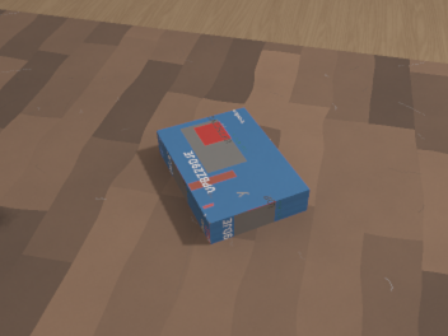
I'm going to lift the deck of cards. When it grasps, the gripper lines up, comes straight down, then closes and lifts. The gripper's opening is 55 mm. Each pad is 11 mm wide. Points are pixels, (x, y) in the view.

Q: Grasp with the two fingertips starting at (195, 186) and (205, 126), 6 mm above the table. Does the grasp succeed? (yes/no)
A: no
